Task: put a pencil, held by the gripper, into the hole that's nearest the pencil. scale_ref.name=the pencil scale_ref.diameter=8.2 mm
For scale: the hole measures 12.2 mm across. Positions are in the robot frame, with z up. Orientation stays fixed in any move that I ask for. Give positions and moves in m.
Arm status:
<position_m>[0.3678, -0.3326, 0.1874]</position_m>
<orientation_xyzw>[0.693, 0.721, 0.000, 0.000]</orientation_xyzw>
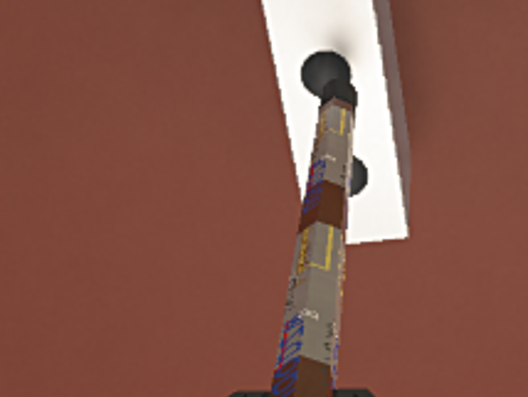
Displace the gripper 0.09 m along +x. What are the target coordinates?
[0.4578, -0.3326, 0.1874]
